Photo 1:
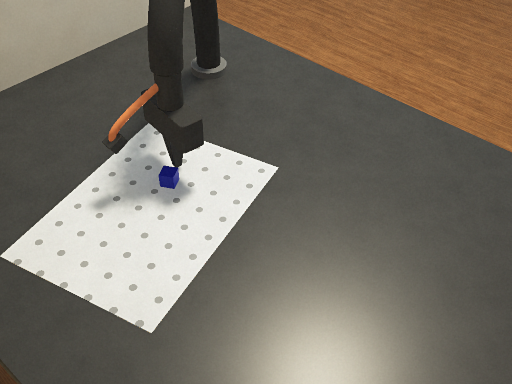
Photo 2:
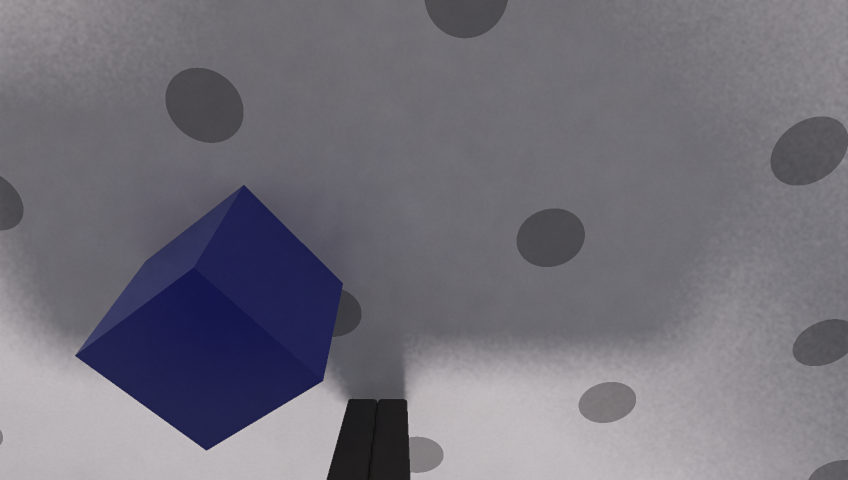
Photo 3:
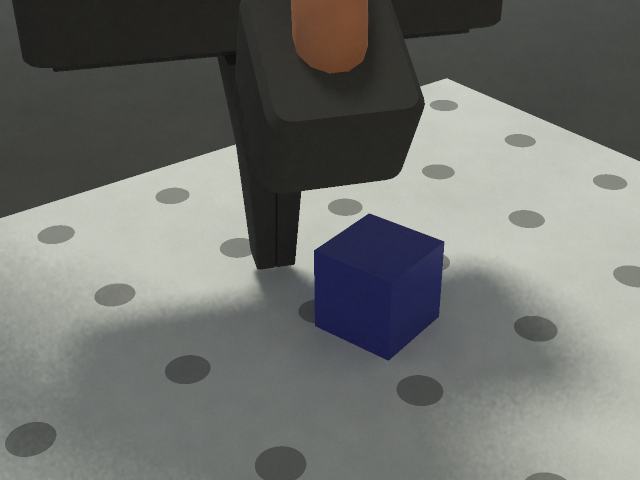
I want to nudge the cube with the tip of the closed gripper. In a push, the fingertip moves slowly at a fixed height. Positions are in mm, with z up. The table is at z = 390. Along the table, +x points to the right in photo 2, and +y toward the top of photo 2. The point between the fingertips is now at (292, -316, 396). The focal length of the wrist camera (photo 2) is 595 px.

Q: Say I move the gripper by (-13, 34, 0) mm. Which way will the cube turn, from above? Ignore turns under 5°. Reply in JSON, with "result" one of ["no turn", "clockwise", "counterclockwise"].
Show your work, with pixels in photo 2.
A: The push goes from (378, 416) to (311, 305).
In photo 2, it goes mostly up.
The center of mass is at (225, 315). Projected to the push's height, it's at (237, 289).
The push's line passes right of the center of mass.
Pushing up, right of the center of mass, turns it counterclockwise.
Answer: {"result": "counterclockwise"}
